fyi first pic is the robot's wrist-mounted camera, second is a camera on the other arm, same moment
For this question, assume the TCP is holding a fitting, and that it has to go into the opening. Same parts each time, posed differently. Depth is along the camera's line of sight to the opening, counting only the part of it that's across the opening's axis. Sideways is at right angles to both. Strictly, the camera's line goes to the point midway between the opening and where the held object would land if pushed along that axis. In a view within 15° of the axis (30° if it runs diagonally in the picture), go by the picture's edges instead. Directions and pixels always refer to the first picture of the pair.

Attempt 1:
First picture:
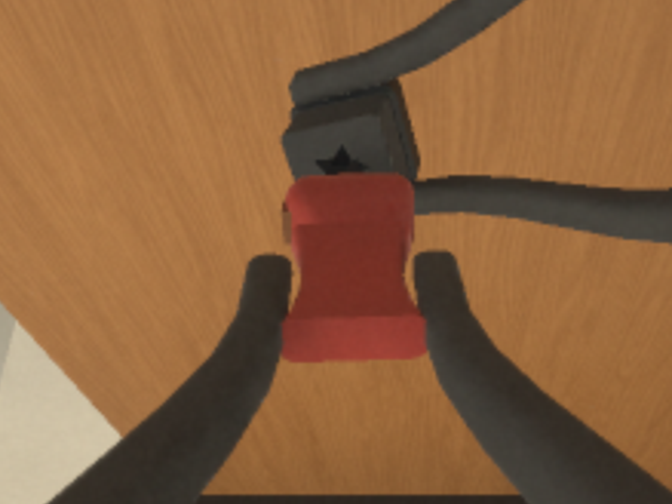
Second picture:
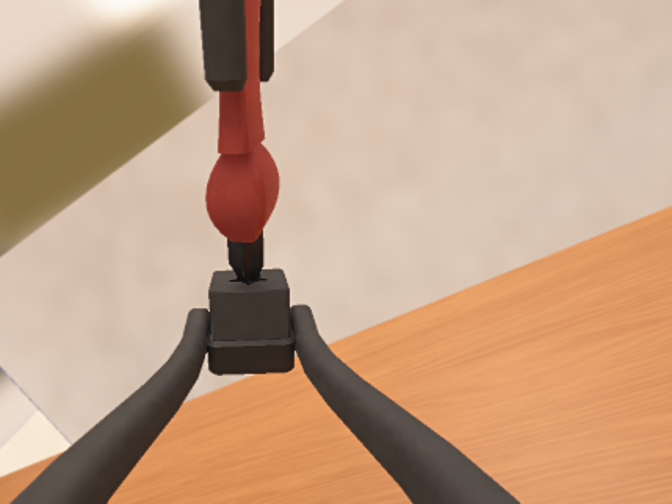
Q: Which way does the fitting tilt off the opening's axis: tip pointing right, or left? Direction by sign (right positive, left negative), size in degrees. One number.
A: -8
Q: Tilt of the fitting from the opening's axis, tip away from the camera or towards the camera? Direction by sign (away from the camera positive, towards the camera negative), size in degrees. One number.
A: 7
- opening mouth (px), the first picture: (341, 171)
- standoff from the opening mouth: 0.6 mm

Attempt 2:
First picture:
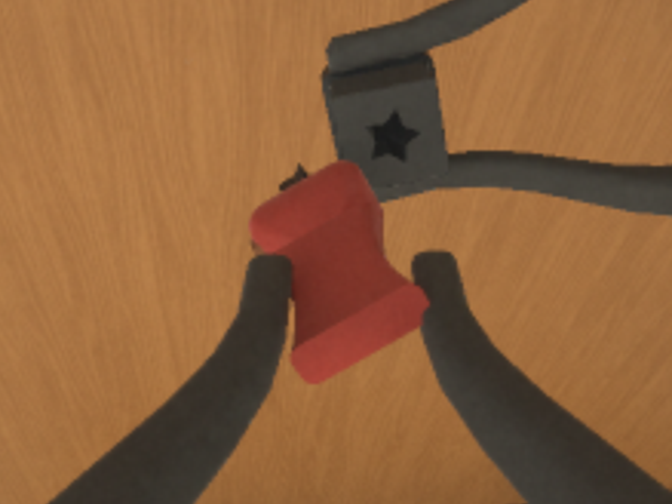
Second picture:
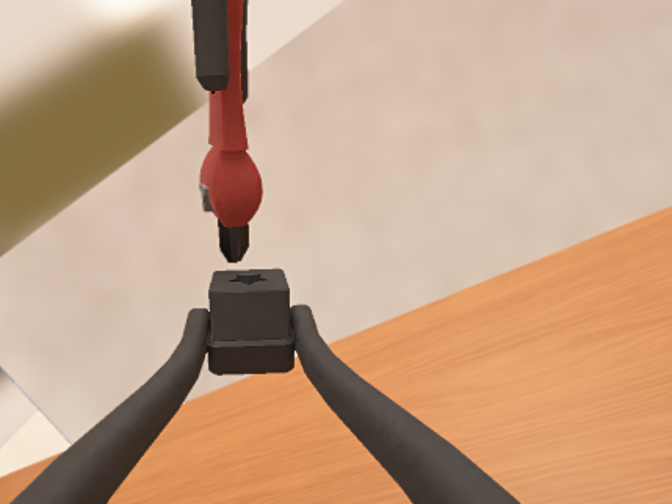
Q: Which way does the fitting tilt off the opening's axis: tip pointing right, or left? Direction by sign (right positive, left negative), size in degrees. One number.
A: -8
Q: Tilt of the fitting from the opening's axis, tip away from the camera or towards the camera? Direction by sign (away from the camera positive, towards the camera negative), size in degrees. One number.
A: 0
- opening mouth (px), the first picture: (391, 138)
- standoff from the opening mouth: 0.4 mm

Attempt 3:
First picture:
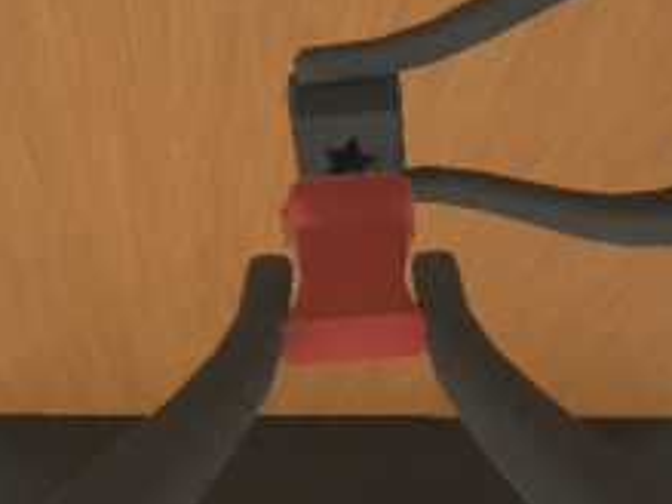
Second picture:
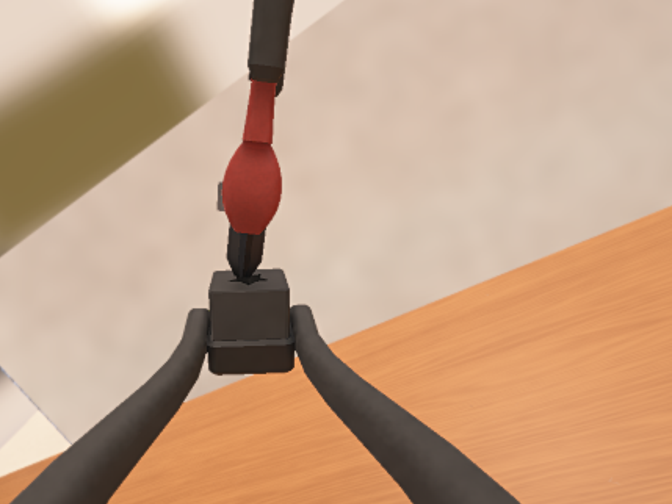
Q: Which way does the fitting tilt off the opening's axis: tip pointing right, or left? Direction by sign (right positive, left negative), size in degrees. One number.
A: 0
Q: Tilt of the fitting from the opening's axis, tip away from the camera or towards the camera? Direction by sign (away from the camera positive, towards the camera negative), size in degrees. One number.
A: 8
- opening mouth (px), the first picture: (348, 162)
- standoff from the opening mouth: 0.9 mm

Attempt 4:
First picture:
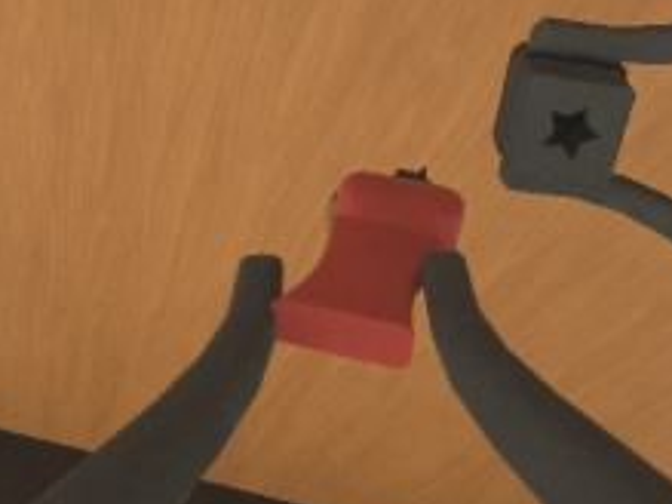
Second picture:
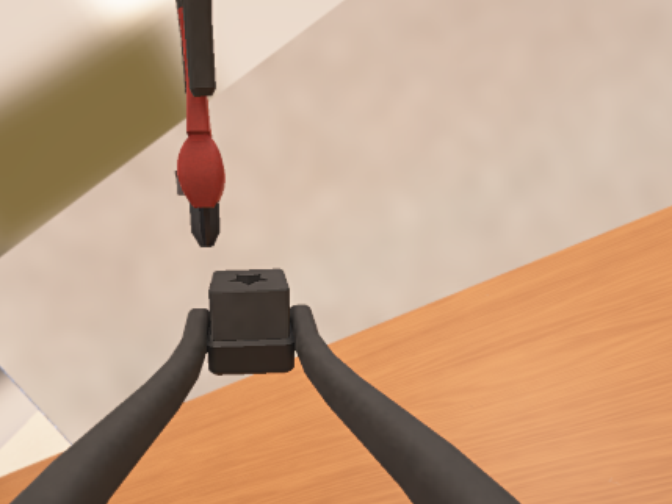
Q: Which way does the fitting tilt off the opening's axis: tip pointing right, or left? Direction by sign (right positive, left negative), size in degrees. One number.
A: 9
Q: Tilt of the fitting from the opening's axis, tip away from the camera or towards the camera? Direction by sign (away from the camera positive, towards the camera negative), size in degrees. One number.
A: 4
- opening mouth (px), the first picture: (570, 132)
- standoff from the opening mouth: 3.5 mm

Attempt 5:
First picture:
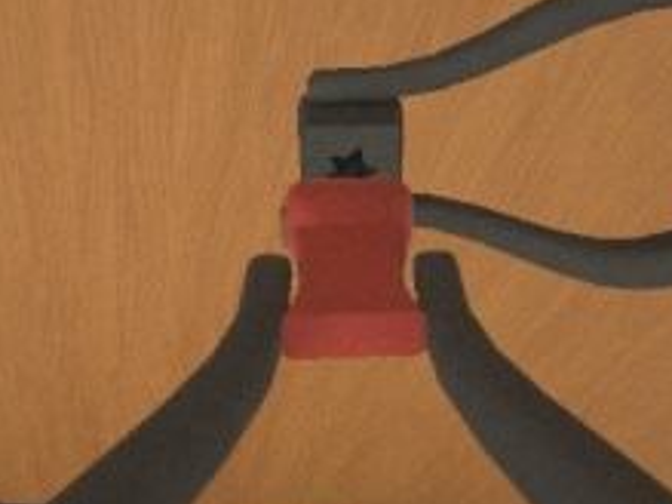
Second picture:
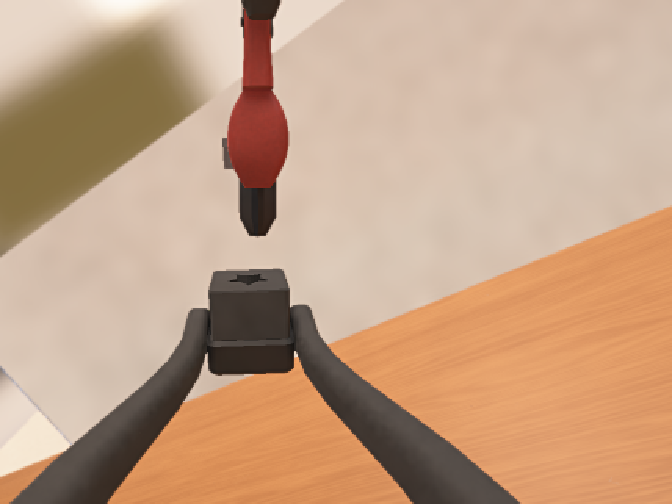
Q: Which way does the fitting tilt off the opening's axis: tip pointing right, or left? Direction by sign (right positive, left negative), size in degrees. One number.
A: 0
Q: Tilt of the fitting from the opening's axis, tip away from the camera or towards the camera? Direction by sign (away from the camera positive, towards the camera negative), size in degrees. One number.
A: 1
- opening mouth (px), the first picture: (351, 171)
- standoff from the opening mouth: 11.8 mm

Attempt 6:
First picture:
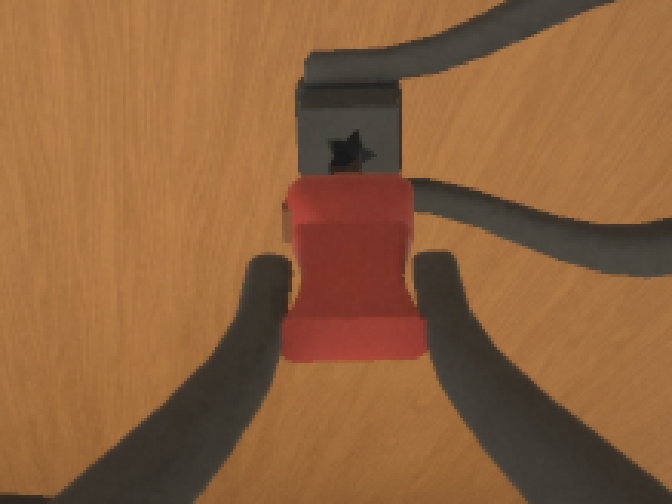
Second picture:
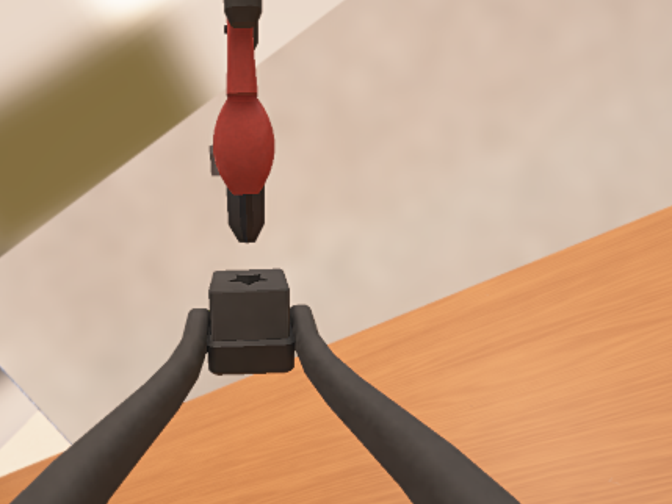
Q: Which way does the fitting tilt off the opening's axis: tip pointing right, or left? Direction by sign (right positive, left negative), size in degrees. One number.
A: 0
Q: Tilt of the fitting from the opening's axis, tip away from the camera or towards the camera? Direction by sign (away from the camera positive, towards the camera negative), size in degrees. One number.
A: 0
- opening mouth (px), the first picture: (349, 155)
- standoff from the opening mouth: 10.4 mm
